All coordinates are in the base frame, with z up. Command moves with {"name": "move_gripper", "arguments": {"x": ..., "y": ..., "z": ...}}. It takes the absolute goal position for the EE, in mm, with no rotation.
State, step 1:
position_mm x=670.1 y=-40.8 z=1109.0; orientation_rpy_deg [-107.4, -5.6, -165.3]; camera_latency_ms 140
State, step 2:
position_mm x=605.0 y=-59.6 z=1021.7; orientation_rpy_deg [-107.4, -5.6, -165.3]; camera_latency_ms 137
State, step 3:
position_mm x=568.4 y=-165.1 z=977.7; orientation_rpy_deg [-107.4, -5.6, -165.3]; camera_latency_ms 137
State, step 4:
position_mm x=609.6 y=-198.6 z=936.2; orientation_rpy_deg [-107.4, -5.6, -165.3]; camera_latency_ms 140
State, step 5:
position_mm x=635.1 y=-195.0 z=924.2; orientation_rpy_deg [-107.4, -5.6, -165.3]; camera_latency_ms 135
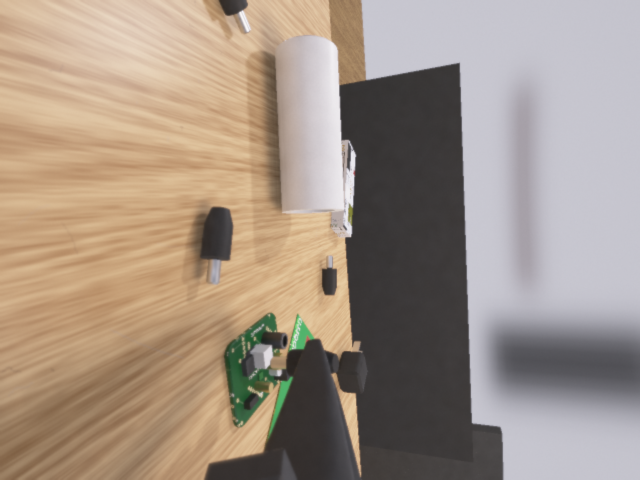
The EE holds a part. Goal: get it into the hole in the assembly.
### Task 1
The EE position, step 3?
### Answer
x=568.4 y=-165.1 z=977.7
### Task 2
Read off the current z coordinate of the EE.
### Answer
924.2 mm
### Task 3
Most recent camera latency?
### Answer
135 ms
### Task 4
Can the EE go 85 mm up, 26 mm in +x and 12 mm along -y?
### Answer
{"name": "move_gripper", "arguments": {"x": 661.1, "y": -207.0, "z": 1009.2}}
